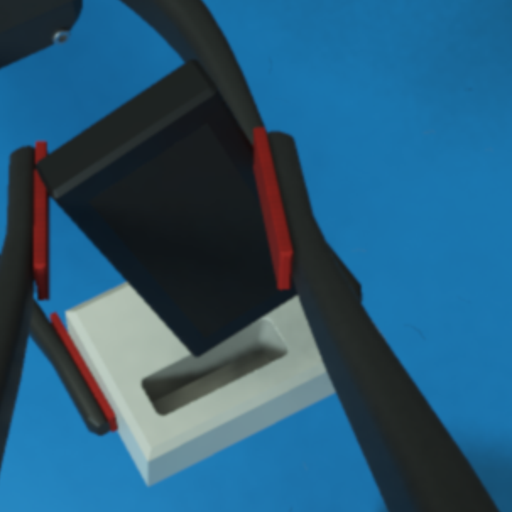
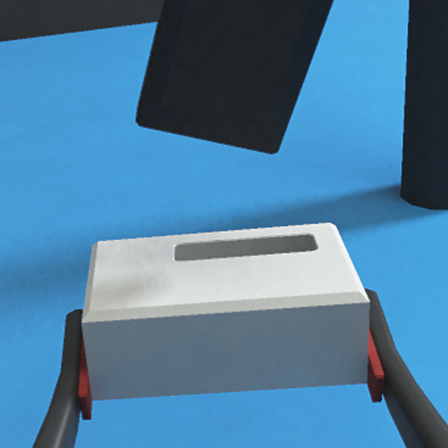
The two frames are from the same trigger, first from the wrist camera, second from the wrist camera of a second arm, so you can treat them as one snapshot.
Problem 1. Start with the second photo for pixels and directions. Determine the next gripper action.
Swing the gripped part's tail end 18 degrees to the left and 12 degrees further from the camera, pivoting on its tip. Move the gripped part 5.9 mm to the right. Then push it straight in.
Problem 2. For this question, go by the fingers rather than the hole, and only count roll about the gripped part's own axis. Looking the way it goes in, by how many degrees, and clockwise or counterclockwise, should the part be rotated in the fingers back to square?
It should be rotated 23° clockwise back to square.
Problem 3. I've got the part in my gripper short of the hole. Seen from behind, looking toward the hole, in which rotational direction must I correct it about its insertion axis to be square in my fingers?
Clockwise
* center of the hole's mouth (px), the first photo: (214, 366)
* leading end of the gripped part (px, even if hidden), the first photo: (253, 302)
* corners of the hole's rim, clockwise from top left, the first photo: (138, 379), (267, 316), (290, 352), (160, 417)
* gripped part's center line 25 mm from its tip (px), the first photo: (202, 233)
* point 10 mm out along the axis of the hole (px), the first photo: (217, 345)
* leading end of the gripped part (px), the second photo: (206, 132)
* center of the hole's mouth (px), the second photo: (243, 246)
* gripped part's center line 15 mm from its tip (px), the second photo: (229, 55)
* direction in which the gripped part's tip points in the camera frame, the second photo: [-0.18, 0.74, 0.65]
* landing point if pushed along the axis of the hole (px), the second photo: (212, 248)
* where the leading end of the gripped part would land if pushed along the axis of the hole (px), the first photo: (244, 353)
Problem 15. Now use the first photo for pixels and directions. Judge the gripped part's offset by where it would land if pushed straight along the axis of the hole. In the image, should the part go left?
Yes
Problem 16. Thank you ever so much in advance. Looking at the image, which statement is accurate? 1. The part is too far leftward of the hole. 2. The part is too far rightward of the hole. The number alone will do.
2
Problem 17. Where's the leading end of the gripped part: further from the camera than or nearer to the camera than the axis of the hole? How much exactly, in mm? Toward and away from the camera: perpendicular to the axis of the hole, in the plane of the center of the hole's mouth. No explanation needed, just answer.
3.3 mm further
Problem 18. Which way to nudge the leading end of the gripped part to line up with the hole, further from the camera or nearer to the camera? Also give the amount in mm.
3.3 mm nearer
